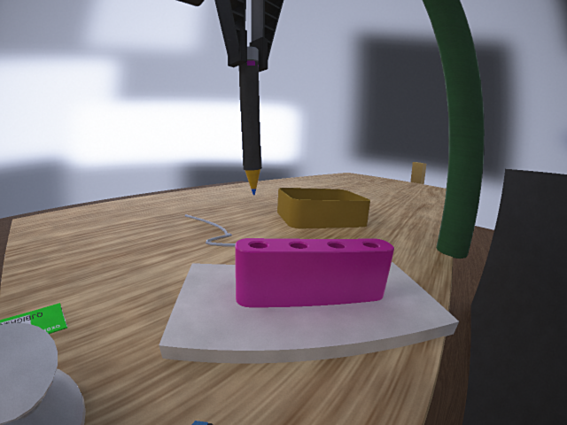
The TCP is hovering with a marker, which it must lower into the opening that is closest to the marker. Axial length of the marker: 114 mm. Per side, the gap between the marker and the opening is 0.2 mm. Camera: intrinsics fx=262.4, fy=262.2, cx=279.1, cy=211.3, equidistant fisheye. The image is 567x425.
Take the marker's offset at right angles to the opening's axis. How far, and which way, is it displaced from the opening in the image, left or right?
5.1 mm left
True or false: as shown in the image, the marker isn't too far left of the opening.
False
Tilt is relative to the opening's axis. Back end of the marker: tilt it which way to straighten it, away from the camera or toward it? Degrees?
Away from the camera, 5°
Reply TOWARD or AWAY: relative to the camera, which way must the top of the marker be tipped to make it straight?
AWAY
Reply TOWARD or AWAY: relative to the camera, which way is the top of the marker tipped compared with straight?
TOWARD
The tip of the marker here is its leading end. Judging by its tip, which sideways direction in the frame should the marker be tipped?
Left
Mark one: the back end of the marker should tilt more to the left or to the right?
right
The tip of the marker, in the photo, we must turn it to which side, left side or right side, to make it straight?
left
